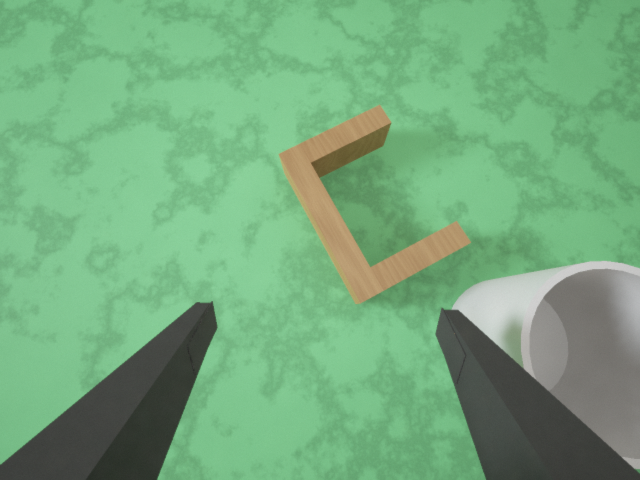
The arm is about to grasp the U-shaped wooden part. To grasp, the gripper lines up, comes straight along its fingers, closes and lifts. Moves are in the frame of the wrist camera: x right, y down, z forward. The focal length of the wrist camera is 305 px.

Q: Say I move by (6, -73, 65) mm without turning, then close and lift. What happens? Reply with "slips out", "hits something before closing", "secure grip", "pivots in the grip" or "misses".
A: misses
